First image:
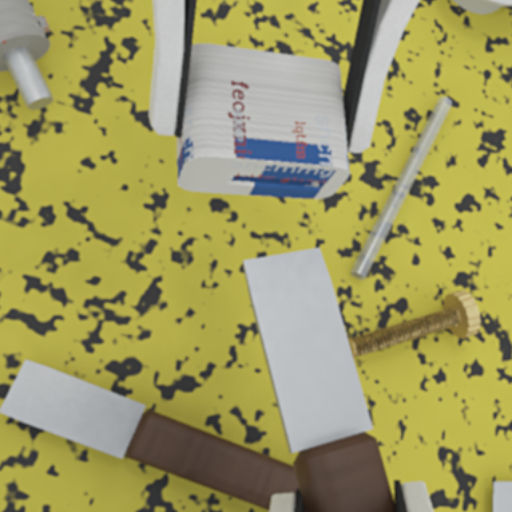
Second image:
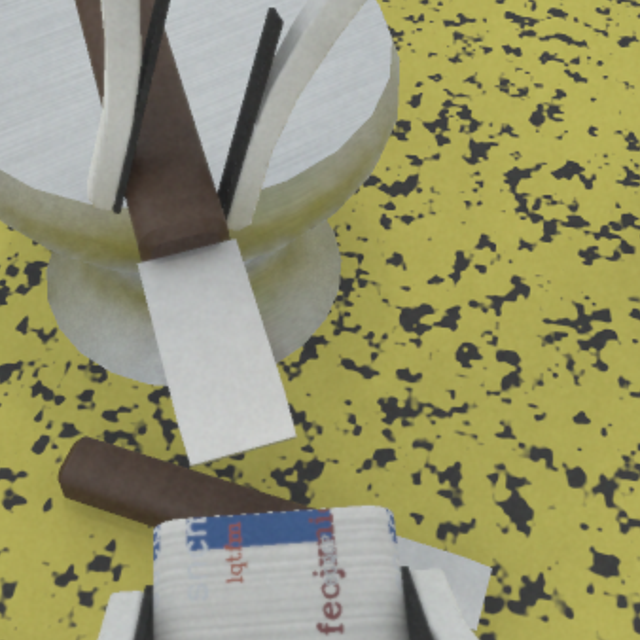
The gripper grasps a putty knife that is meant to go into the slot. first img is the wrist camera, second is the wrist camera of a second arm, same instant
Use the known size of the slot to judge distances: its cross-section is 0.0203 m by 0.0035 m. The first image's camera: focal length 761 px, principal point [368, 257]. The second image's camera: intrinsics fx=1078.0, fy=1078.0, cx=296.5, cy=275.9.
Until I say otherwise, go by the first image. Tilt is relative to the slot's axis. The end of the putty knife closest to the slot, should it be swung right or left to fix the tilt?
It should be swung right.
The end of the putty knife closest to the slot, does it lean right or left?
It leans left.
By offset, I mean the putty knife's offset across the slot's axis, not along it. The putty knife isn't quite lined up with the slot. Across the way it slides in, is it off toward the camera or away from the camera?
away
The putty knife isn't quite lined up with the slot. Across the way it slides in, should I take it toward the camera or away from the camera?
toward
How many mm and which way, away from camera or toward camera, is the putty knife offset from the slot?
3 mm away from the camera.
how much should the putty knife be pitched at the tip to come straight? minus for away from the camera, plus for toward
-3.8°
